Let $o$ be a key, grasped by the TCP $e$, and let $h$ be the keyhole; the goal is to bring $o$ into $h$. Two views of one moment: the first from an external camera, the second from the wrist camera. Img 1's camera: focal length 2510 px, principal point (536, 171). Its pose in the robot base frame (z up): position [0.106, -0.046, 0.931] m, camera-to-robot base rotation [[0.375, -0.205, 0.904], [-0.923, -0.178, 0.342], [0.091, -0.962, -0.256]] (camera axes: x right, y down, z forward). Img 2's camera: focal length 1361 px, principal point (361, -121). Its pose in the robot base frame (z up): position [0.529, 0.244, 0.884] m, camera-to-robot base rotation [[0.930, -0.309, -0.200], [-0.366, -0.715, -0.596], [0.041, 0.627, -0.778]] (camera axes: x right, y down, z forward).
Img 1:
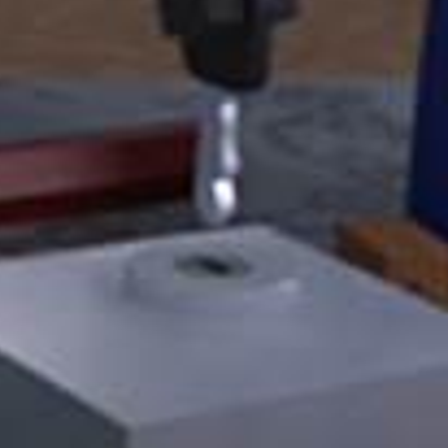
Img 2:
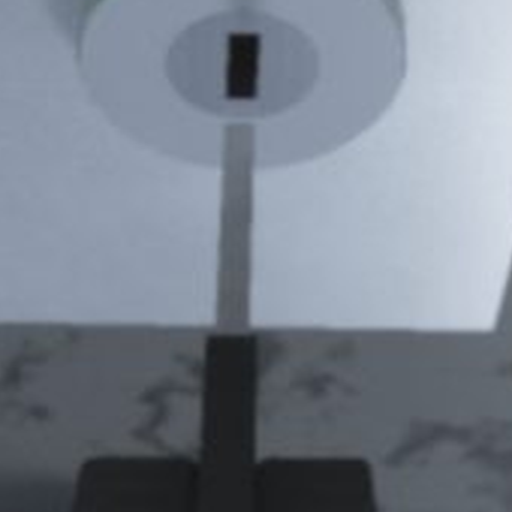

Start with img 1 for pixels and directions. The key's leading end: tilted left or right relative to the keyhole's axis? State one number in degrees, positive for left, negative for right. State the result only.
0
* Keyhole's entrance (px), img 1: (212, 266)
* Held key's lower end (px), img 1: (214, 221)
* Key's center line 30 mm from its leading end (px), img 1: (224, 57)
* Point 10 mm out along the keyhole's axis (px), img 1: (215, 212)
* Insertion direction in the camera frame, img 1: [-0.09, 0.96, 0.26]
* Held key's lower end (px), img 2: (239, 133)
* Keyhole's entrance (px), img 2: (242, 66)
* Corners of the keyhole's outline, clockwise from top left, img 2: (228, 31), (261, 33), (256, 99), (225, 98)
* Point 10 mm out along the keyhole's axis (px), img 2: (239, 149)
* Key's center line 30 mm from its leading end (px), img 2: (227, 451)
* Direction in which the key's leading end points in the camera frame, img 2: [-0.04, -0.63, 0.78]
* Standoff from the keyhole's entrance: 8.3 mm
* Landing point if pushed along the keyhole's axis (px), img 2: (241, 65)
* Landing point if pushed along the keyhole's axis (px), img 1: (211, 266)
